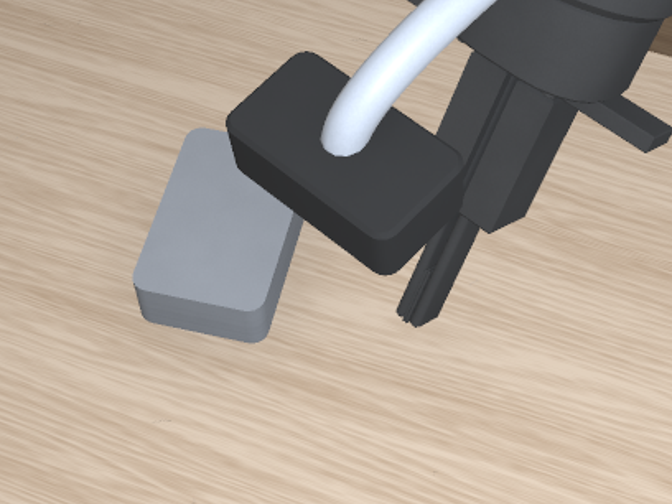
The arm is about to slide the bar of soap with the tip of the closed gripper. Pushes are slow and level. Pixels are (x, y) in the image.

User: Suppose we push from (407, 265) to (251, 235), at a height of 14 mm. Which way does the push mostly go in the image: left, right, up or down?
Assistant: left

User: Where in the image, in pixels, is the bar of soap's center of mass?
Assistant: (226, 233)

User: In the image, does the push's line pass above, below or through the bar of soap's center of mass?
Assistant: Through it

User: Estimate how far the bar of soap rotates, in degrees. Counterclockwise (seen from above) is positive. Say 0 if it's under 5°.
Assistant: 0
